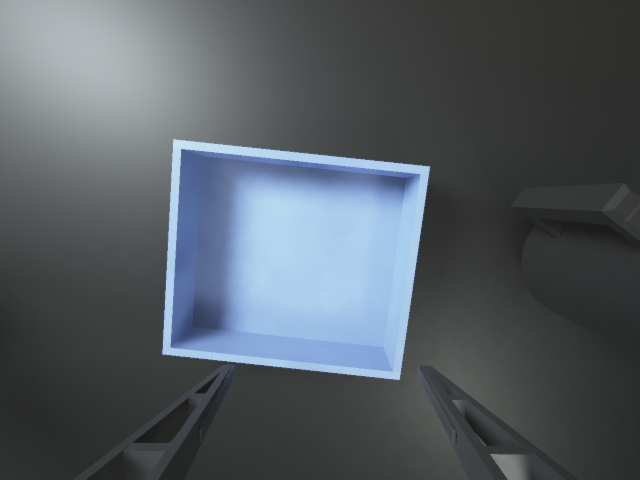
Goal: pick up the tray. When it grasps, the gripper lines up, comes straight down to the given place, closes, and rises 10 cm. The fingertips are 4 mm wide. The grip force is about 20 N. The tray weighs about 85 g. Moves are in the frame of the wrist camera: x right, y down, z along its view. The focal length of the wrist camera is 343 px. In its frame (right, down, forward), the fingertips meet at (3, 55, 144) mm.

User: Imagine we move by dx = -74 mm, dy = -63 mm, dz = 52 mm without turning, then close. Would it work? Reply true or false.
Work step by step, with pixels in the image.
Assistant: Open fingertips: (127, 224) and (260, 224)
Their height above the table: 8 mm
Way in: clear.
The fingers overlap it by 24 mm from their tips.
Width at the pads: 4 mm
Once gripped, the pads press on it about 5° from head-on.
Weight: about 85 g
Center of mass: (294, 256), 62 mm horizontally from the middle of where it's gripped
The pads can hold that.
Answer: true

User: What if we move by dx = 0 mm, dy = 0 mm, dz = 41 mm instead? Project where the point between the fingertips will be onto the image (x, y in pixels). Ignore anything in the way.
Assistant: (324, 341)

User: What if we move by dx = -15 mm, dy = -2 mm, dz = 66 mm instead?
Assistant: (300, 325)

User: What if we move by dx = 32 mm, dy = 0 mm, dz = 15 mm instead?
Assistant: (393, 357)

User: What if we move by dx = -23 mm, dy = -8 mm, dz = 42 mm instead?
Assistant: (281, 326)
